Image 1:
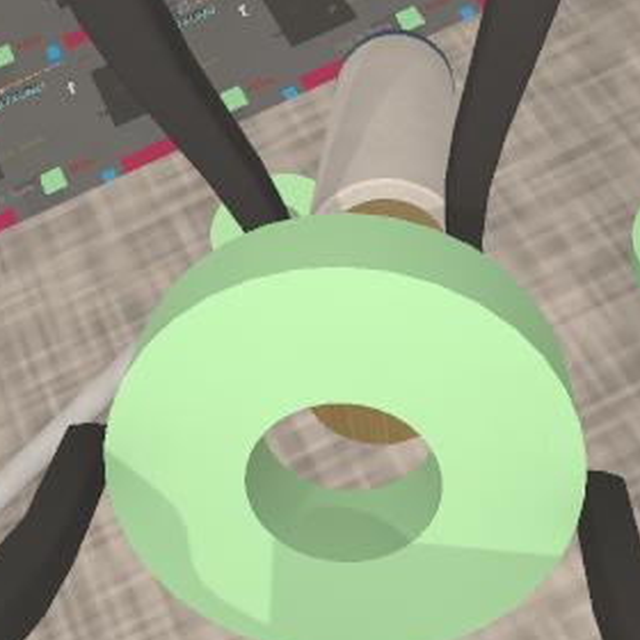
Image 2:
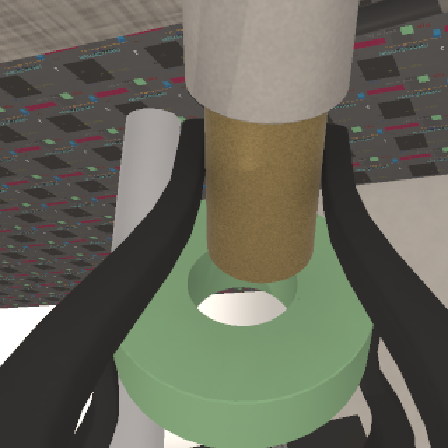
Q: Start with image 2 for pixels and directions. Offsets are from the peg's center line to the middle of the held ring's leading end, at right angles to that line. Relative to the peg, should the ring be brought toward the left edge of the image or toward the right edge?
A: It should be brought toward the right edge.

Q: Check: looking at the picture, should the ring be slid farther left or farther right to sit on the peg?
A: Farther right

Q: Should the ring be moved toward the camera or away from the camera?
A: away from the camera

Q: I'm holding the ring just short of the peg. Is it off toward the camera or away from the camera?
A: It's off toward the camera.

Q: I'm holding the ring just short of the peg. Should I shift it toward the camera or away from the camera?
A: I should shift it away from the camera.
